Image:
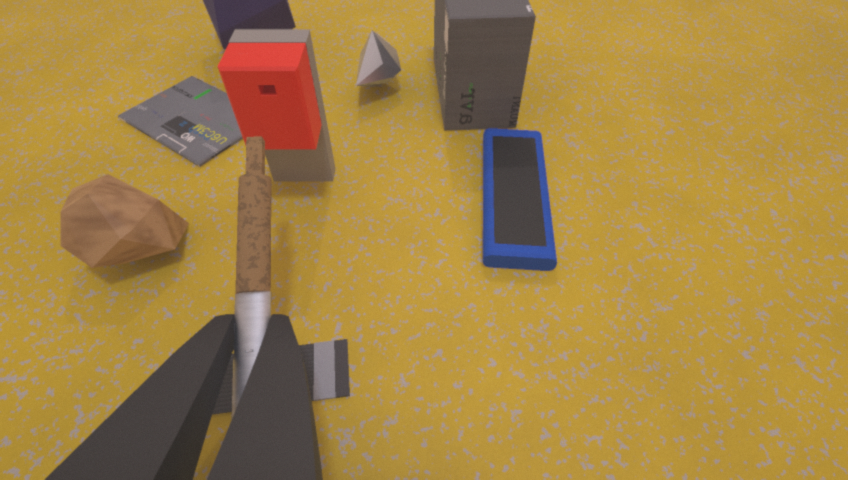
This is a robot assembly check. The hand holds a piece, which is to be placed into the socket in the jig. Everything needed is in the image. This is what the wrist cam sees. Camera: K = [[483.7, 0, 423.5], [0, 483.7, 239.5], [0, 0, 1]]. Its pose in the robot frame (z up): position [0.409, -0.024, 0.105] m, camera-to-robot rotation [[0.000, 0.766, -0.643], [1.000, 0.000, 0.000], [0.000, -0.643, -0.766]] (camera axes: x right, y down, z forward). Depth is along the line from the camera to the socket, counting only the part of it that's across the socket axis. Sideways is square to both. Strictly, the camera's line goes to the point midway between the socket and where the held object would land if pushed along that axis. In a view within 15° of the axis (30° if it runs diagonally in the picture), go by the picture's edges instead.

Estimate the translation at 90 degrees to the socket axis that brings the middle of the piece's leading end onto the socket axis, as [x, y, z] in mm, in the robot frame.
[0.0, 1.0, 4.9]
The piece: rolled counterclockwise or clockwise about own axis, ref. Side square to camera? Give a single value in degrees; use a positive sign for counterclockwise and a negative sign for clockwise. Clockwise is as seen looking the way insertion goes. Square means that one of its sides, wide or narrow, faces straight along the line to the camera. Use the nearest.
18
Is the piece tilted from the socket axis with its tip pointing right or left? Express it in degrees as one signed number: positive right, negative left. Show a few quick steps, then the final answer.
Tip at (255, 139)
50 mm back along its center line: (252, 315)
If it were straight, that would be at (204, 284)
The difference has a component of 59.9 px right
At about 4.46 px/mm, that's 59.9 / 4.46 = 13.4 mm
Its tail end leans asin(13.4 / 50) = 16° that way, so its tip points left
=> -16
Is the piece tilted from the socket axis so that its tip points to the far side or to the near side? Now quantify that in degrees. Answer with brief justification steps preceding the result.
If it were straight, the piece would be seen about 42° from end-on
It's seen about 62° from end-on
Its tail end leans 62 - 42 = 20° to the far side, so its tip points to the near side
=> 20° to the near side
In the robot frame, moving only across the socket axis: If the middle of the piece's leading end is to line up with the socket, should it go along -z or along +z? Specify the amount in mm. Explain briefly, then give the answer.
Move right ≈ -1.5 mm, along [0.00, 0.87, -0.49]
Move to the far side ≈ -4.8 mm, along [0.00, -0.49, -0.87]
z: -1.5 × -0.49 + -4.8 × -0.87 = 4.9 mm
=> 4.9 mm +z
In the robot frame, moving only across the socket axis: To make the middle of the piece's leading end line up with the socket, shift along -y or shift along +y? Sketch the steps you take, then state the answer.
Move right ≈ -1.5 mm, along [0.00, 0.87, -0.49]
Move to the far side ≈ -4.8 mm, along [0.00, -0.49, -0.87]
y: -1.5 × 0.87 + -4.8 × -0.49 = 1.0 mm
=> +y
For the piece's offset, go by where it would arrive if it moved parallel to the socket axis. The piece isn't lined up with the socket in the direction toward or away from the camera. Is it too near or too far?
Too far
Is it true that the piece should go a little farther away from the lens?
No
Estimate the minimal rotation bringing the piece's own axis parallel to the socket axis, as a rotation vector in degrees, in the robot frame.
[0, -24, -5]
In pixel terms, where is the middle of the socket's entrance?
(267, 90)
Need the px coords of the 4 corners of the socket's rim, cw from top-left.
(257, 85), (274, 85), (276, 95), (260, 95)
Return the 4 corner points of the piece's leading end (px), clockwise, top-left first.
(246, 137), (262, 136), (265, 140), (249, 141)
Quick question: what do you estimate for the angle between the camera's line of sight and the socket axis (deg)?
37
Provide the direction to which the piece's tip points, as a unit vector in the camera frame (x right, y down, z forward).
[-0.08, -0.96, 0.27]
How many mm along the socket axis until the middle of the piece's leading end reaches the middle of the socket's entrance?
16.8 mm
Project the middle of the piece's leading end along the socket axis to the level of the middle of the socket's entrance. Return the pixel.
(268, 104)
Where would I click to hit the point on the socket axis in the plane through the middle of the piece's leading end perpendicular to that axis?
(254, 124)
